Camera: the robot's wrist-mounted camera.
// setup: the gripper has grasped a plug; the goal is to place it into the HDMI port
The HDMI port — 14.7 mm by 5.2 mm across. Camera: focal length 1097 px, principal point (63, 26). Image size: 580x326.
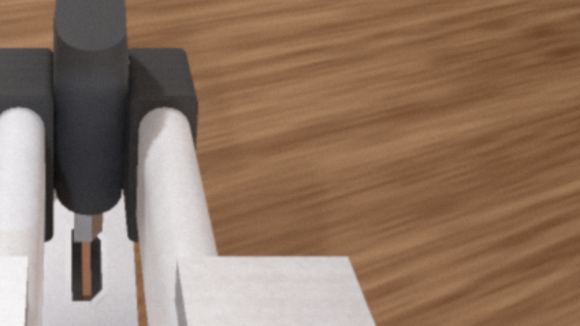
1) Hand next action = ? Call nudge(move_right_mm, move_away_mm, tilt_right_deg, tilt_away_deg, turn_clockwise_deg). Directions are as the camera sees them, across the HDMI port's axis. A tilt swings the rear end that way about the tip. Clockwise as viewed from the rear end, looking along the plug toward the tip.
nudge(0.0, 0.0, 0, 0, 0)
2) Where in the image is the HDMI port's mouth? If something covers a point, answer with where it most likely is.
(86, 264)
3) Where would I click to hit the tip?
(87, 207)
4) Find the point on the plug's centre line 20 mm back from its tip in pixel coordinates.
(89, 120)
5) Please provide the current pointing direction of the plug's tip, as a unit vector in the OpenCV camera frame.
[0.00, 0.75, 0.67]
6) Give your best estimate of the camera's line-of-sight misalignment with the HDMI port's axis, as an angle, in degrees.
36
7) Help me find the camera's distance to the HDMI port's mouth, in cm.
19.0 cm
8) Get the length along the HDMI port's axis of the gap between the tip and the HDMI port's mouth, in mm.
15.2
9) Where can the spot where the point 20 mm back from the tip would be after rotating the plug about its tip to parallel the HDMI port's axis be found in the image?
(89, 120)
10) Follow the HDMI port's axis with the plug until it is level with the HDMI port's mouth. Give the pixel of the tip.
(86, 264)
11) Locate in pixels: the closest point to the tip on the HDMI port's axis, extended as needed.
(87, 207)
